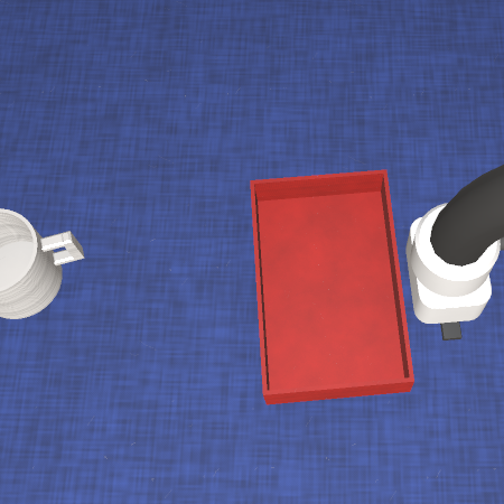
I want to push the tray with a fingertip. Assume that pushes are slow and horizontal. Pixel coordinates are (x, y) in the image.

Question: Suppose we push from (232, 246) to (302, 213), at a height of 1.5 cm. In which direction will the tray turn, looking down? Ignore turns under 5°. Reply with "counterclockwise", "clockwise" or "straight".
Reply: clockwise
